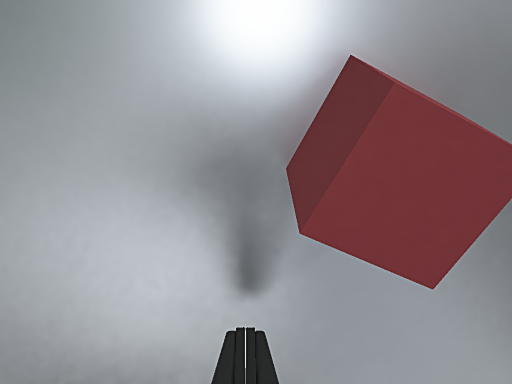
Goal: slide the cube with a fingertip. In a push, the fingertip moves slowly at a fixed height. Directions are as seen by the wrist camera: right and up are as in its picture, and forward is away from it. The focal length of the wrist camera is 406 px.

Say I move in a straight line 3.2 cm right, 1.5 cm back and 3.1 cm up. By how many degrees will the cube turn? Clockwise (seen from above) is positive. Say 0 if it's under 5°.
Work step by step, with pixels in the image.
The push goes from (245, 347) to (396, 228).
In the image, it goes mostly right.
The center of mass is at (389, 166).
The push's line passes below the center of mass.
Pushing right, below the center of mass, turns it counterclockwise.
Answer: -27

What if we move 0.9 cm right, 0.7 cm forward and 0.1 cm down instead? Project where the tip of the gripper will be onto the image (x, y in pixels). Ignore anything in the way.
(281, 341)

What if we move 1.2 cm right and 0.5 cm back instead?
(297, 354)
